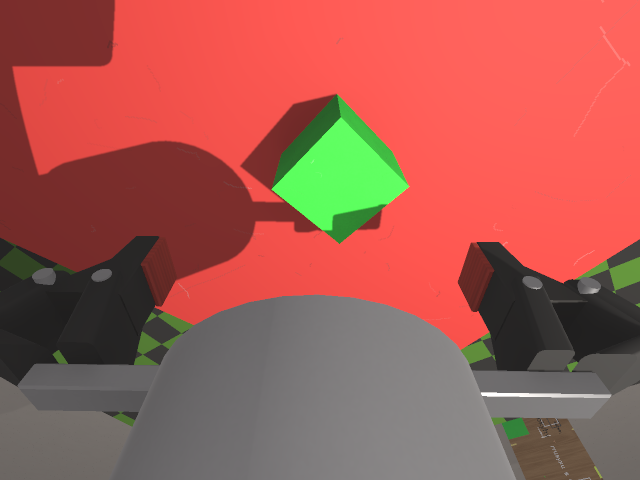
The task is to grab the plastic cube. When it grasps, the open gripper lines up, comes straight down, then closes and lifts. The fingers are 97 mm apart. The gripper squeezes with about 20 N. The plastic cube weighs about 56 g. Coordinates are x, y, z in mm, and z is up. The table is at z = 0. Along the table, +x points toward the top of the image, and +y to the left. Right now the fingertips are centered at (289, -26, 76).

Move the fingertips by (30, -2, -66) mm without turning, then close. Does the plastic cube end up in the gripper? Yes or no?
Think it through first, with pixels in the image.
Open fingertips: (214, 113) and (432, 117)
Their height above the table: 10 mm
Way in: clear.
The fingers overlap it by 30 mm from their tips.
They meet a corner or a slope.
That's too steep for friction to hold.
Answer: No

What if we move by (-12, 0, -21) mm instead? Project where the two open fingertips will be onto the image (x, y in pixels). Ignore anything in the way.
(198, 248) and (438, 252)

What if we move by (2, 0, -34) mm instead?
(201, 202) and (436, 206)
